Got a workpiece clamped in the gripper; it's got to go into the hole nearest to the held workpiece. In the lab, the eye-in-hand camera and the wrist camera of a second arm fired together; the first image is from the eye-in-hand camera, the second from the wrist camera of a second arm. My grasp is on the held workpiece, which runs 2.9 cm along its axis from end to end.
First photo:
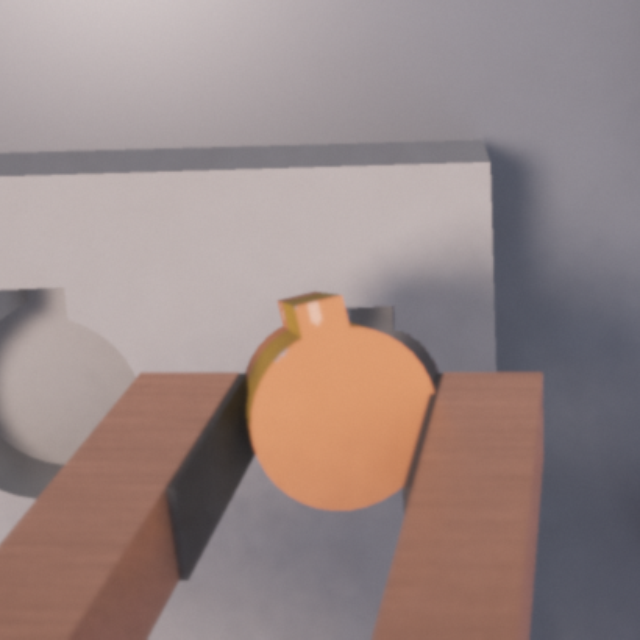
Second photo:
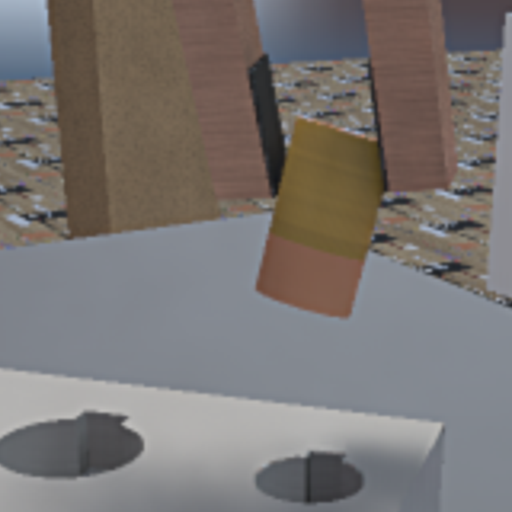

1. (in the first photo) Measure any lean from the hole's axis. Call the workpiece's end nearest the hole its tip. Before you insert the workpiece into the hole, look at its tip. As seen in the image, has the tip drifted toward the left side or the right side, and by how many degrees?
The left side, 8 degrees
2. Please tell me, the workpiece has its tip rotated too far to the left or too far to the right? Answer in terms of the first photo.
Too far to the left.
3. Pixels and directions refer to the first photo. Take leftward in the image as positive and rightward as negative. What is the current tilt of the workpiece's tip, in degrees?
8°
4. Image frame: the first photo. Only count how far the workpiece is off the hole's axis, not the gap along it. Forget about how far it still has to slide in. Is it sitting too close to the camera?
Yes
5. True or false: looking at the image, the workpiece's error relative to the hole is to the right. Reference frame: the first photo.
False
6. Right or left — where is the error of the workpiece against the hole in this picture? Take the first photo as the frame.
Left
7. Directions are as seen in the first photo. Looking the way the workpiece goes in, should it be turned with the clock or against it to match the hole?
With it
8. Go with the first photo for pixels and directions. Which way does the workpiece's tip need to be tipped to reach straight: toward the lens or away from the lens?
Toward the lens, by 16°.
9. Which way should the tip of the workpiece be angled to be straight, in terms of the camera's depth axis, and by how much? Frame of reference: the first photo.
Toward the camera, 16°
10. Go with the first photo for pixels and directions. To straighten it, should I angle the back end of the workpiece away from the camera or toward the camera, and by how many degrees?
Away from the camera, 16 degrees
